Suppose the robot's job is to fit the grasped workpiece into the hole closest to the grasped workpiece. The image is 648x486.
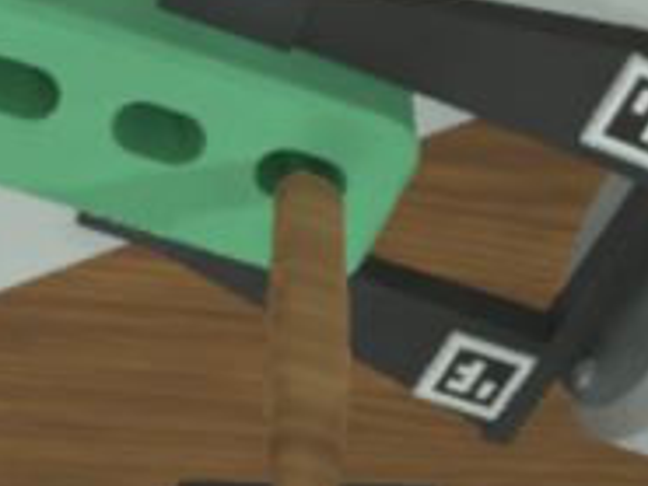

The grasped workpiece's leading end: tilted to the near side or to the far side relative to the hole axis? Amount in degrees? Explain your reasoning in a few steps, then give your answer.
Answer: Leading end at (309, 184)
50 mm back along its center line: (307, 404)
If it were straight, that would be at (306, 440)
The difference has a component of 33.9 px to the near side
At about 5.68 px/mm, that's 33.9 / 5.68 = 6.0 mm
Its tail end leans asin(6.0 / 50) = 7° that way, so its leading end points to the far side
So: 7° to the far side
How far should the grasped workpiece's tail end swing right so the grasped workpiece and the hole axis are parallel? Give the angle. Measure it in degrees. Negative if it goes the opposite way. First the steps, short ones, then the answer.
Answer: Leading end at (309, 184)
50 mm back along its center line: (307, 404)
If it were straight, that would be at (306, 440)
The difference has a component of 0.5 px left
At about 8.5 px/mm, that's 0.5 / 8.5 = 0.1 mm
Its tail end leans asin(0.1 / 50) = 0° that way
So: 0
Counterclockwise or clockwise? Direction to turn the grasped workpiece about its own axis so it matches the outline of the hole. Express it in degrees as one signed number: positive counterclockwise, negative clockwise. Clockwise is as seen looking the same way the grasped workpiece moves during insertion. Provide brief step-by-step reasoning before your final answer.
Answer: Across its leading end, its midline runs from (290, 177) to (329, 191)
Matched to the hole, that would run from (290, 177) to (329, 191)
So it's rolled about 0°
So: 0
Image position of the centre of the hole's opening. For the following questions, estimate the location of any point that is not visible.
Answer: (300, 179)
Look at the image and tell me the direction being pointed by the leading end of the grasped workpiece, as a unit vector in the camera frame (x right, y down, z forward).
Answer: [0.03, -0.57, 0.82]
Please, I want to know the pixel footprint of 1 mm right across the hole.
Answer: 6.7
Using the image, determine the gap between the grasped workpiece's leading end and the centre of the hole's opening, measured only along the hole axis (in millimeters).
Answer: 2.4
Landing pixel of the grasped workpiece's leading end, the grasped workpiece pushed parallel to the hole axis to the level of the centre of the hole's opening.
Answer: (309, 174)
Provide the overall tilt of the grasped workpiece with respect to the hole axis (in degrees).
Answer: 7
